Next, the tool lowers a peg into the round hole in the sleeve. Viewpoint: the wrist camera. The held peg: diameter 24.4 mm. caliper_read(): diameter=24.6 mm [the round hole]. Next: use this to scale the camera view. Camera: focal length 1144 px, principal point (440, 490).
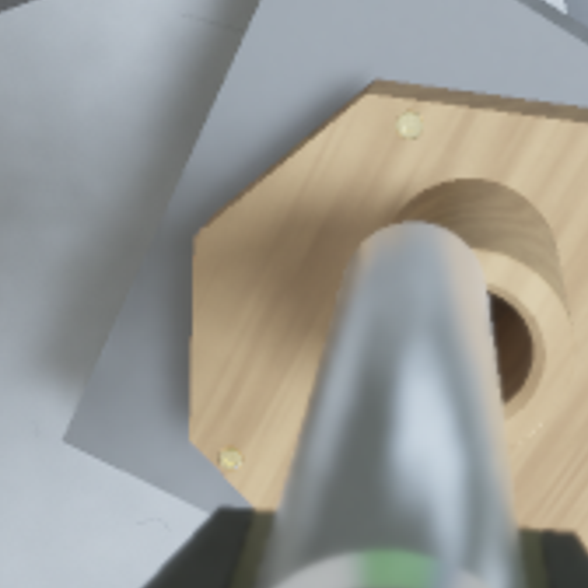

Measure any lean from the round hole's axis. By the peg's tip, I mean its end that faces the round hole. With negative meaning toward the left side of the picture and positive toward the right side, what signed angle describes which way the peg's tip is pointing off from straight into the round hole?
-1.9°

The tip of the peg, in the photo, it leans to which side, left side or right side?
left

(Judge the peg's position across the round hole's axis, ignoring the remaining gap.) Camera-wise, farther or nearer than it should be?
Nearer

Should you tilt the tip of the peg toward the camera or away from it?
toward

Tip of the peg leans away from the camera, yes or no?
Yes

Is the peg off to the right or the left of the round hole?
It's off to the left.
